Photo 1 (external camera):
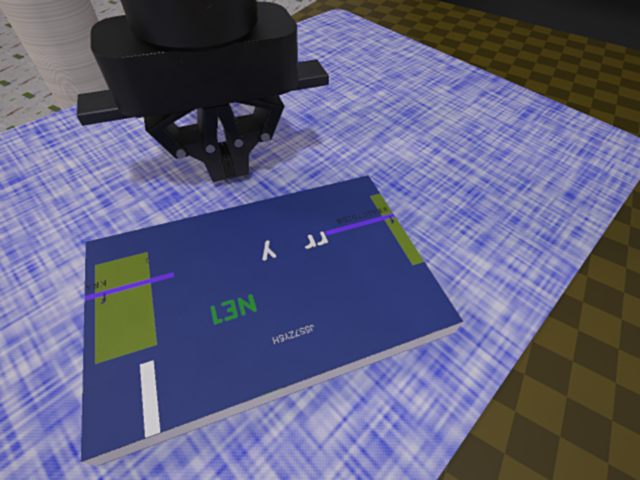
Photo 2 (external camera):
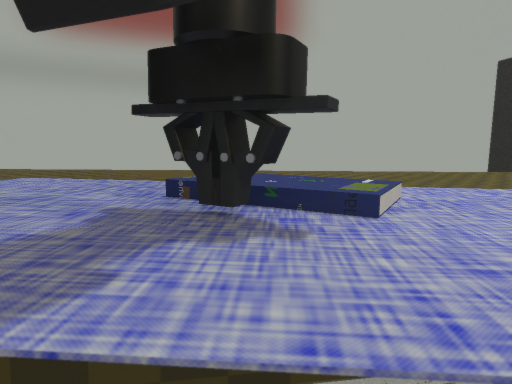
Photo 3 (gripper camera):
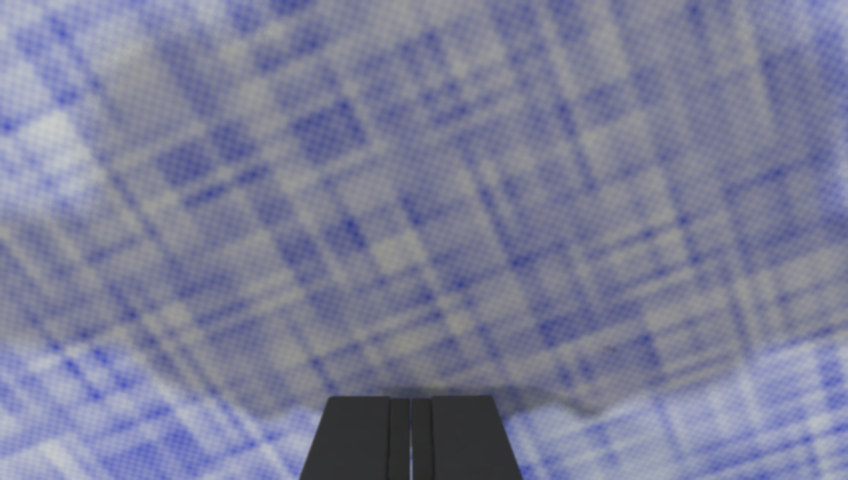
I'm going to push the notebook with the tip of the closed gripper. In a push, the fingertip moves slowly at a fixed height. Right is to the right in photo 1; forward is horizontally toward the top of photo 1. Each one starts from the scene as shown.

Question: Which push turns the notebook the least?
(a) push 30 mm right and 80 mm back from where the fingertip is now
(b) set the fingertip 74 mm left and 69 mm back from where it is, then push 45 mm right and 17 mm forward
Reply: (a)

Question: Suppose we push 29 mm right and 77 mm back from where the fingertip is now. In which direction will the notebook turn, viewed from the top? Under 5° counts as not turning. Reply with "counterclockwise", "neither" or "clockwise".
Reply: neither

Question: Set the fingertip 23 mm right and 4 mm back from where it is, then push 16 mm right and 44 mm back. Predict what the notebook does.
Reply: It slides, and turns clockwise by about 5° (seen from above).

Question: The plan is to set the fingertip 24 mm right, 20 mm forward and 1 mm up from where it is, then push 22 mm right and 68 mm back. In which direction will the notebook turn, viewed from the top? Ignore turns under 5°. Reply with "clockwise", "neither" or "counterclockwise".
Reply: clockwise

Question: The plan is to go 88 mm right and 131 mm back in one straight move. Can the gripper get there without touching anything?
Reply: No

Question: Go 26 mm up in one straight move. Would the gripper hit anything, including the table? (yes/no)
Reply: no

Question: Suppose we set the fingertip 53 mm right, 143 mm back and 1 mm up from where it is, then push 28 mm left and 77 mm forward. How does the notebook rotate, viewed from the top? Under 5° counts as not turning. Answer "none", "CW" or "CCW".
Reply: none

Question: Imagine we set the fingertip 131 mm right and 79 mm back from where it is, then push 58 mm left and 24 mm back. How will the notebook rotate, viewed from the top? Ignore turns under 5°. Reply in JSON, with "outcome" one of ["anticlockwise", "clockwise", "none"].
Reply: {"outcome": "clockwise"}

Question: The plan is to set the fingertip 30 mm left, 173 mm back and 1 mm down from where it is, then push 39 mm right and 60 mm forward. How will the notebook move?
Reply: It slides, and turns clockwise by about 15° (seen from above).

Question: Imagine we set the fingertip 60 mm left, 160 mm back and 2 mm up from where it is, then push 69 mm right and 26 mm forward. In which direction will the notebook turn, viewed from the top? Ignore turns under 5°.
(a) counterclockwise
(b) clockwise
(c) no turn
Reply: a

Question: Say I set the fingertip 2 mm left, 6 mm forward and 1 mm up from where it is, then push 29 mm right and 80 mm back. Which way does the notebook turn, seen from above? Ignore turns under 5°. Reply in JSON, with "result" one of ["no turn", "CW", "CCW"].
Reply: {"result": "no turn"}

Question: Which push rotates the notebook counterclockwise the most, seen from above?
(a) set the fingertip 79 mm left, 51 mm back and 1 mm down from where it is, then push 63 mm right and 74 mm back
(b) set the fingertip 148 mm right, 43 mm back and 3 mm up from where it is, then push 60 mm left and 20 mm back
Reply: (a)

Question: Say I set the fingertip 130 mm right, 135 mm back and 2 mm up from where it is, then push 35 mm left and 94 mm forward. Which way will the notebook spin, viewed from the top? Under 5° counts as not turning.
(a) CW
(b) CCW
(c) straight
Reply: b
